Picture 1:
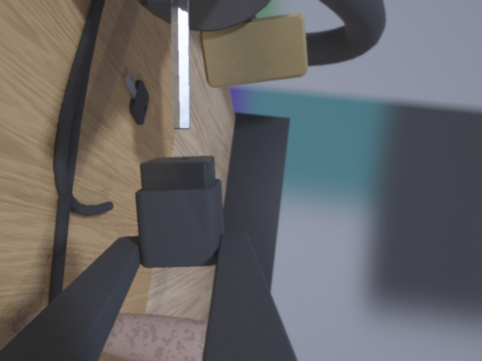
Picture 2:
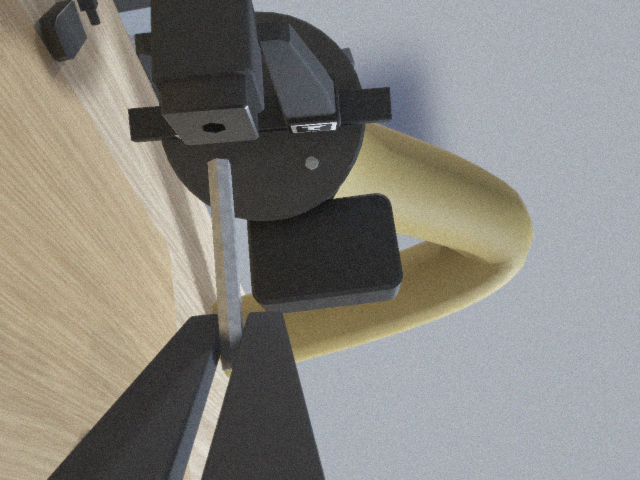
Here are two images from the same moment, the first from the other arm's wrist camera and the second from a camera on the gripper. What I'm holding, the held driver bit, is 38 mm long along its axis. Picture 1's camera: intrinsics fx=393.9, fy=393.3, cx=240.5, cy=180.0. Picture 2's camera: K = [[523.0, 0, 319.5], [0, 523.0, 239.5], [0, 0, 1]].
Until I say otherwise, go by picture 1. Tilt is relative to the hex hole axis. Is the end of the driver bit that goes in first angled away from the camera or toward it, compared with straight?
toward
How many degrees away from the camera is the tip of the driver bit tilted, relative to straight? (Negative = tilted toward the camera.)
-2.6°
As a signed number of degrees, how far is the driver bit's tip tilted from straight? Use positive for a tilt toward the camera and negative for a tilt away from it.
+2.6°
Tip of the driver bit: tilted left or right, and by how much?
Left by 2.8°
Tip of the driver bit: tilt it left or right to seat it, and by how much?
Right by 2.8°
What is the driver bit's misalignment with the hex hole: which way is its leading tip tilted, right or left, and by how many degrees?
Left, 2.8 degrees
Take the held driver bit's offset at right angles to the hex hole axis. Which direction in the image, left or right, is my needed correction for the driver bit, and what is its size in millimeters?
Left, 1 mm
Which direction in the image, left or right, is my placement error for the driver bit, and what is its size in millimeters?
Right, 1 mm
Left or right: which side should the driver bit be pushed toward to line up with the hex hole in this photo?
left
